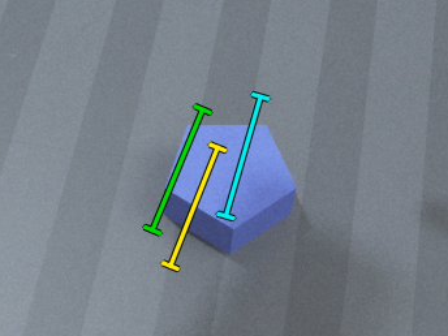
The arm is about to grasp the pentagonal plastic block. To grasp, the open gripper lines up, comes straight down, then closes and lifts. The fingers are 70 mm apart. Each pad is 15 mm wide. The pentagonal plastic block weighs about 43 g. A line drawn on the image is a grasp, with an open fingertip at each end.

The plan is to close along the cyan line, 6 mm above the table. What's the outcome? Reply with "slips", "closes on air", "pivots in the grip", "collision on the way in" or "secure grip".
collision on the way in
